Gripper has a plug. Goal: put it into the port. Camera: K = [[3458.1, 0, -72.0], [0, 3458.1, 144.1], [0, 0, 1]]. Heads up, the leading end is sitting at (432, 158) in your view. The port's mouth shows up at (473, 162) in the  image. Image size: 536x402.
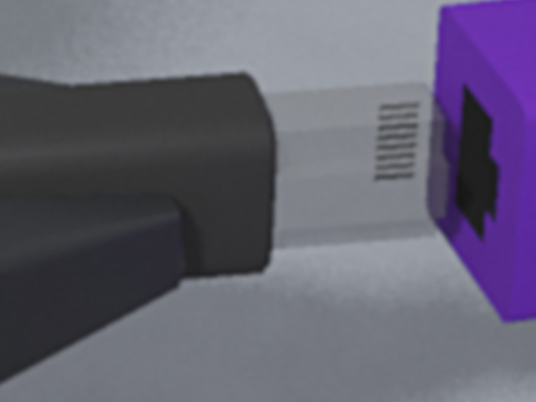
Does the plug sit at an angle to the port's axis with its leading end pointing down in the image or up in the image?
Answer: Down
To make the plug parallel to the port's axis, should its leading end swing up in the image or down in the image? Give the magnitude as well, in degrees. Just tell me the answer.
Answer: 3° up
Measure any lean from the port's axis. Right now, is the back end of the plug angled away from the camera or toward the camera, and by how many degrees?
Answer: Away from the camera, 4 degrees
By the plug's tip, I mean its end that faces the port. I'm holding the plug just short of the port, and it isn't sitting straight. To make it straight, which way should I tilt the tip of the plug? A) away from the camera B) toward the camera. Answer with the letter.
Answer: A
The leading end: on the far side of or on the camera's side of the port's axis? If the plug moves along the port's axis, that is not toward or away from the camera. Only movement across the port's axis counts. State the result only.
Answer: Far side
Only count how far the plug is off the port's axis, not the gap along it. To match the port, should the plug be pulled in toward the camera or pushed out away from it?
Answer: Pulled in
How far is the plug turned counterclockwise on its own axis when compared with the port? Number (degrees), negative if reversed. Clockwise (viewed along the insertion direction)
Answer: -1
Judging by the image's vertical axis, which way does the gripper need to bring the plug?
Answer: Down
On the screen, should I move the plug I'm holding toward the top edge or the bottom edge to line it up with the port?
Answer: bottom
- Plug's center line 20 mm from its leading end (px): (202, 176)
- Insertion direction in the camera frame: [0.97, -0.12, 0.19]
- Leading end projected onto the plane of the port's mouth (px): (456, 155)
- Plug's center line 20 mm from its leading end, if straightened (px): (207, 187)
